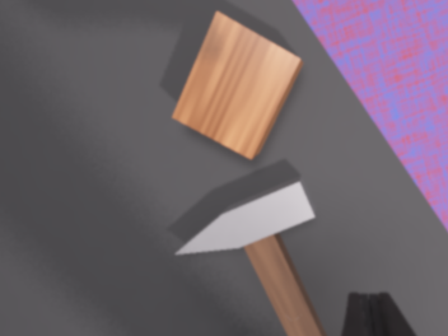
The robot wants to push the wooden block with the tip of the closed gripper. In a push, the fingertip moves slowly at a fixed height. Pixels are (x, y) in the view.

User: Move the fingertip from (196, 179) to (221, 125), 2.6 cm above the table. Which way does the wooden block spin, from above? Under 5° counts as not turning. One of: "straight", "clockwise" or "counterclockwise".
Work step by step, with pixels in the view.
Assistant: In the view, it goes mostly up.
The center of mass is at (240, 89). Projected to the push's height, it's at (236, 88).
The push's line passes through the center of mass.
Pushing up, through the center of mass, slides it with almost no turn.
Answer: straight
